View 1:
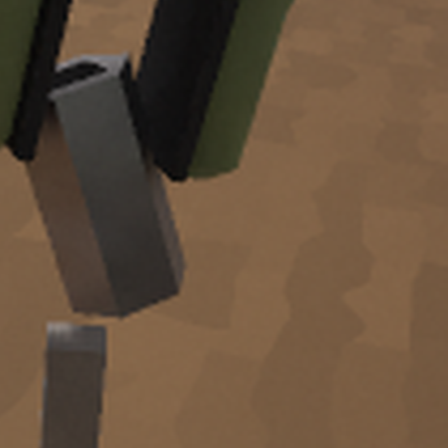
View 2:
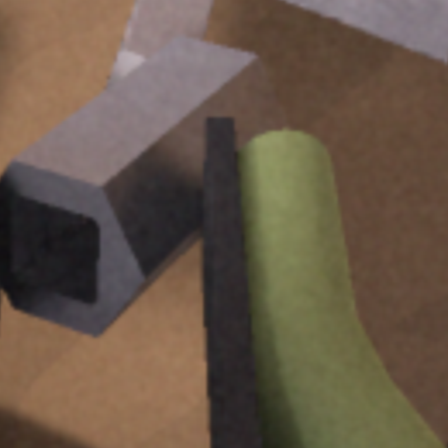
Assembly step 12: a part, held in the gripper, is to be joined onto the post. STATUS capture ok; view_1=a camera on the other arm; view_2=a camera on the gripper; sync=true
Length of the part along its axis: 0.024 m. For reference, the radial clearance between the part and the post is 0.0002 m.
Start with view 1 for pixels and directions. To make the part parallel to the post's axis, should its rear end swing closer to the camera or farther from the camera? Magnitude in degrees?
Farther, 2°
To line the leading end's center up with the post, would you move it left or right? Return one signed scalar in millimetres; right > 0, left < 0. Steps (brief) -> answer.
Leading end at (130, 290), post at (76, 337)
Gap along the axis ≈ 4.4 mm
Pushed straight on, it lands at (126, 326)
Its miss has a component of 48.6 px right
Scale that way ≈ 9.29 px/mm
Offset = 48.6 / 9.29 = 5.2 mm
Answer: -5.2
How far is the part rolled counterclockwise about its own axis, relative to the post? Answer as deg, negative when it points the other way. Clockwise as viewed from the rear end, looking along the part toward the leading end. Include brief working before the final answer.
Across its leading end, its midline runs from (76, 312) to (183, 268)
Matched to the post, that would run from (73, 305) to (187, 275)
So it's rolled about 19° counterclockwise
Answer: 19
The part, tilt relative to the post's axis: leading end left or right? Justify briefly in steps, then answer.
Leading end at (130, 290)
20 mm back along its center line: (78, 116)
If it were straight, that would be at (149, 109)
The difference has a component of 69.5 px left
At about 10.02 px/mm, that's 69.5 / 10.02 = 6.9 mm
Its rear end leans asin(6.9 / 20) = 20° that way, so its leading end points right
Answer: Right
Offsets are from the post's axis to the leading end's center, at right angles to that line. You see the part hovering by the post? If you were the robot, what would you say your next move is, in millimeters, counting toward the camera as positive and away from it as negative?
+3.8 mm
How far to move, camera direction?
3.8 mm toward the camera.
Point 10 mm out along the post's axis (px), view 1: (84, 250)
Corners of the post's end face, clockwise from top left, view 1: (47, 322), (106, 326), (107, 352), (46, 348)
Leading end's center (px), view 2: (215, 112)
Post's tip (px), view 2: (145, 93)
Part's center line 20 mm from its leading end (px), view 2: (87, 222)
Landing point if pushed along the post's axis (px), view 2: (222, 83)
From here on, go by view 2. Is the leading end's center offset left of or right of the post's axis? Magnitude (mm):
Right, 5.8 mm
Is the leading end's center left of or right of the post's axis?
Right
